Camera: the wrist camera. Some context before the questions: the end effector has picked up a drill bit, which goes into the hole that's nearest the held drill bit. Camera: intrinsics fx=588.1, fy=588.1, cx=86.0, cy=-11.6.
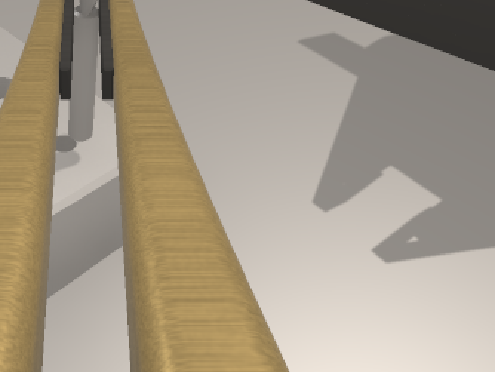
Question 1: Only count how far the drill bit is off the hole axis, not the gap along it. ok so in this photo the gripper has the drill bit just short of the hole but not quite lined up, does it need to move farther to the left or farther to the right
farther to the left
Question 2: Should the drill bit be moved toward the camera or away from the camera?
away from the camera
